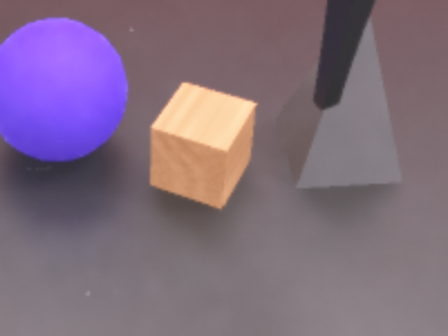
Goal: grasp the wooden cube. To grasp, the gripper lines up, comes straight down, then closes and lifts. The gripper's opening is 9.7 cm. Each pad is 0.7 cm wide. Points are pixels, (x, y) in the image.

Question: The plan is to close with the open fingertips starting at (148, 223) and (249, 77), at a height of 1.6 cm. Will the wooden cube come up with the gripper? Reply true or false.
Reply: true
